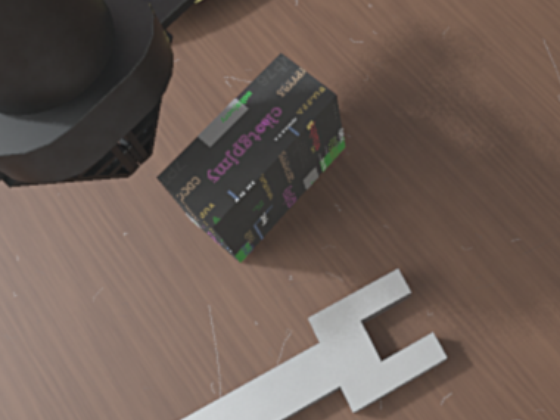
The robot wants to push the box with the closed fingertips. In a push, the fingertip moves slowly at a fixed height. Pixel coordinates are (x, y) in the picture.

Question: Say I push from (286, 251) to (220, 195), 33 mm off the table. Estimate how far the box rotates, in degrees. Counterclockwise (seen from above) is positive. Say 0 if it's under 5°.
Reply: -22
